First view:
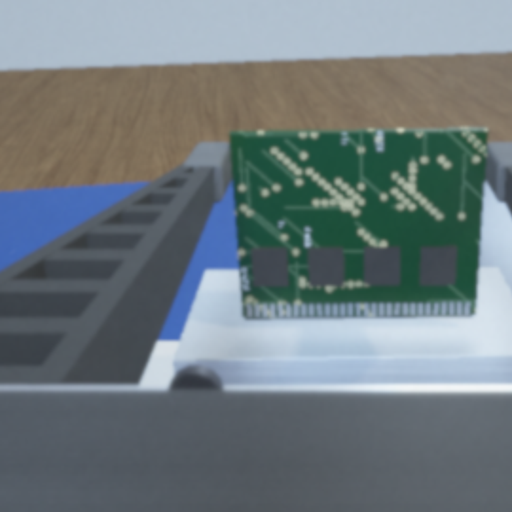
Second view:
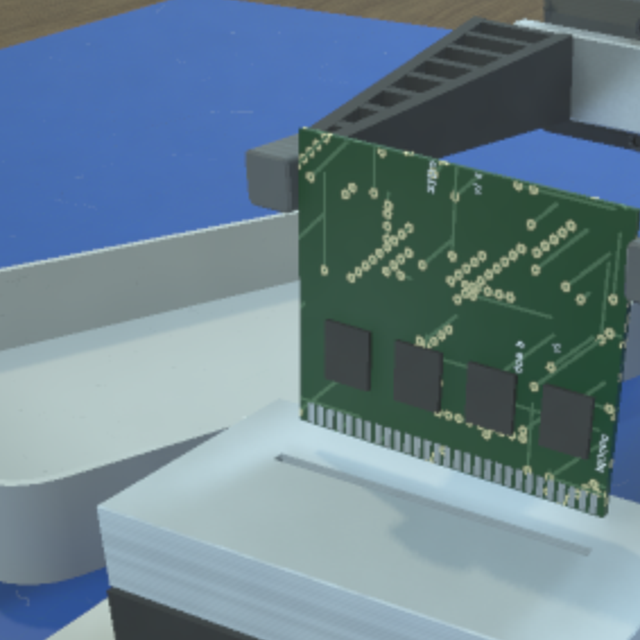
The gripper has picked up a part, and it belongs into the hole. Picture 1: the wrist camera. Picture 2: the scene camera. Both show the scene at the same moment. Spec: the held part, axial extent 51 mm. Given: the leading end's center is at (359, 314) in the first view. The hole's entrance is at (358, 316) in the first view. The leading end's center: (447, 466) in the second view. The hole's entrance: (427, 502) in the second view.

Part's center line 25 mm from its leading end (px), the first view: (358, 229)
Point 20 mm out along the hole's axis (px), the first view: (359, 248)
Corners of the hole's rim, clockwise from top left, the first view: (246, 315), (470, 312), (471, 317), (245, 320)
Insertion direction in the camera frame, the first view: [0.00, 0.96, 0.26]
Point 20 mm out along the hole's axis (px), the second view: (425, 396)
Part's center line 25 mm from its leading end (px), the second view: (454, 327)
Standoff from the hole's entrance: 4 mm
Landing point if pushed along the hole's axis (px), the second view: (448, 487)
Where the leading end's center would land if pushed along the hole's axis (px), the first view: (359, 329)
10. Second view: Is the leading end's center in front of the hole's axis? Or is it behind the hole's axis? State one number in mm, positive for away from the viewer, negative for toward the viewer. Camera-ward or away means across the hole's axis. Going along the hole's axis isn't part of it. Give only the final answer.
5
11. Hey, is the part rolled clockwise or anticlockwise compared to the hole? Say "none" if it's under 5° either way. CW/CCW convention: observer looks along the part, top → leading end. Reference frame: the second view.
none
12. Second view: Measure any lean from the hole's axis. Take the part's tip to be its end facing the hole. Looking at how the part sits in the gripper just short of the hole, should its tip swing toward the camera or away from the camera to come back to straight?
Its tip should swing 3.4° away from the camera.
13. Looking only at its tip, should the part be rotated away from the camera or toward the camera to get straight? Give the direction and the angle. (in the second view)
Away from the camera, 3.4°
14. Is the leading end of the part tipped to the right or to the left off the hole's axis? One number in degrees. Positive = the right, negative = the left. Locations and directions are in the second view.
-3.1
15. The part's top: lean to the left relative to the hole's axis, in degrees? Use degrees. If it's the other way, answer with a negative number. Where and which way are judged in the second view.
-3.1
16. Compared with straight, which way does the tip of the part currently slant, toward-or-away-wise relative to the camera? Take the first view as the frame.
Away from the camera
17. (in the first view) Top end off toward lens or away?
toward
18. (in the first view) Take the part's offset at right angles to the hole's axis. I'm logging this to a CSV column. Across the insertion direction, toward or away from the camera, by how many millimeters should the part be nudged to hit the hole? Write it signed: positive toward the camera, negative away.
-6
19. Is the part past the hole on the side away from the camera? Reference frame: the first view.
No
